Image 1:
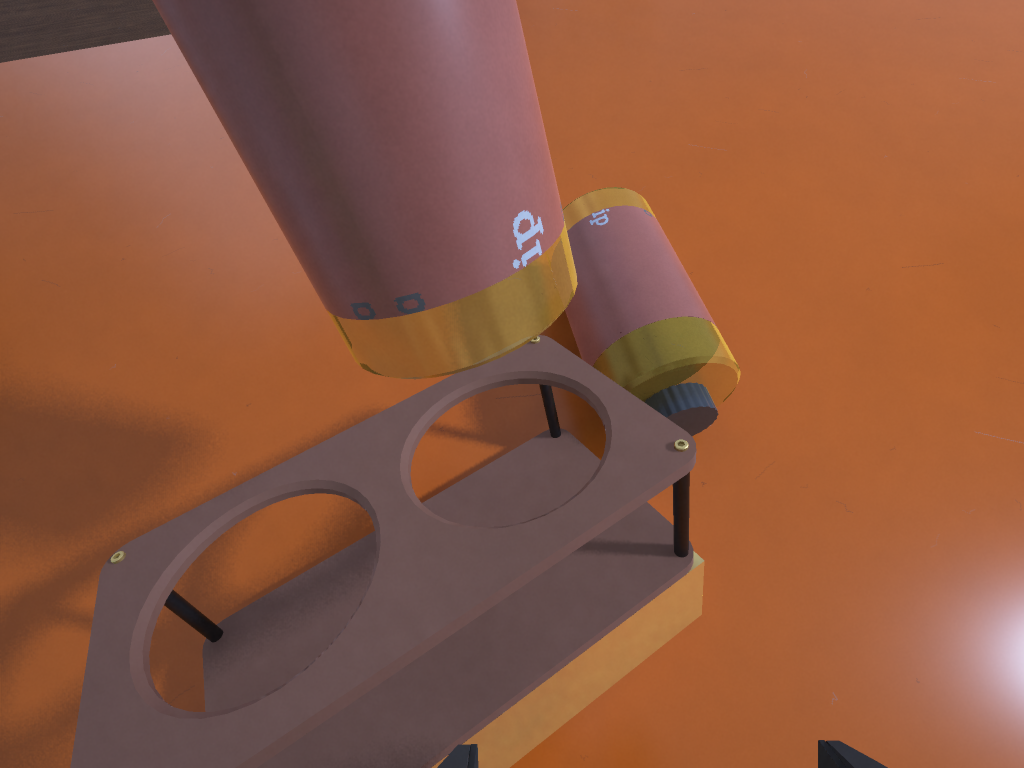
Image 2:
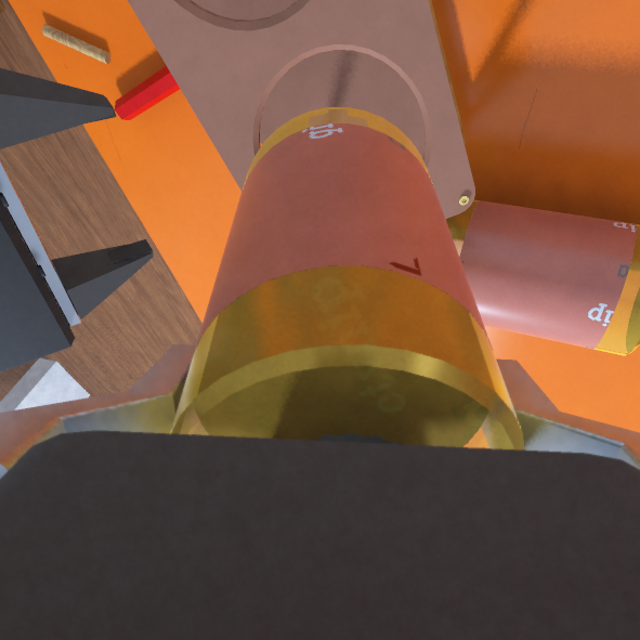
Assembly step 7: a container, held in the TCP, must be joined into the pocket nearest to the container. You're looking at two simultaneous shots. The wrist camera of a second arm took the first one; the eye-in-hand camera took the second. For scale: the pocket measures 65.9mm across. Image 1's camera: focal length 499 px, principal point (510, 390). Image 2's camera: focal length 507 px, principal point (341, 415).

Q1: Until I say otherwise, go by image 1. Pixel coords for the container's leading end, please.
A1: (464, 312)

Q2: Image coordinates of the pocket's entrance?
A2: (503, 437)

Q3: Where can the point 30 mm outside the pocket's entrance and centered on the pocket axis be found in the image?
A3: (480, 364)

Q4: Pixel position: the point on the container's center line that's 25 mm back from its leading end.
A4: (430, 222)

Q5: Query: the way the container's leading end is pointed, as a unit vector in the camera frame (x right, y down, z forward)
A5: [0.28, 0.77, 0.57]

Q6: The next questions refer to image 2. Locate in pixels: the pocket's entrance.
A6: (341, 151)

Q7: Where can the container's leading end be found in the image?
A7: (338, 210)

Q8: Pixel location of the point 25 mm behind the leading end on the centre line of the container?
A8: (339, 247)

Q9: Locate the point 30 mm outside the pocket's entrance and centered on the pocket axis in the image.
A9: (338, 186)

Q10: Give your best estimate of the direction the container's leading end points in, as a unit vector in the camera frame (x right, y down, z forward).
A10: [-0.02, -0.71, 0.70]

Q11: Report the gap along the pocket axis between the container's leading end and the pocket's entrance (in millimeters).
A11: 47

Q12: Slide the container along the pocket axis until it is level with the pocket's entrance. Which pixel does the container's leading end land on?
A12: (343, 151)

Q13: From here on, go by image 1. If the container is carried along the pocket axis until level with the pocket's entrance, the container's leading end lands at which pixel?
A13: (503, 436)

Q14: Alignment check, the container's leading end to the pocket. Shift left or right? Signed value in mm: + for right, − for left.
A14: 0

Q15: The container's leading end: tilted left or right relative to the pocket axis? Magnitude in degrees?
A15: 3° right

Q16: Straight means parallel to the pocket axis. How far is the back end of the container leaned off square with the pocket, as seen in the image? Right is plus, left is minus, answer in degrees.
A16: -3°

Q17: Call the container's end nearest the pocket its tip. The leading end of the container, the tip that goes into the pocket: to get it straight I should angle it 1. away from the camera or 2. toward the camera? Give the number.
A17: 1

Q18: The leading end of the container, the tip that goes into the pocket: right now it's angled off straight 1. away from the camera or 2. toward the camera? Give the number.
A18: 2

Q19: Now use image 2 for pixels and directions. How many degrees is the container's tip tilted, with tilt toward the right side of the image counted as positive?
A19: -3°

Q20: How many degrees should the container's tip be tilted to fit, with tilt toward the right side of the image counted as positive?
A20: 3°
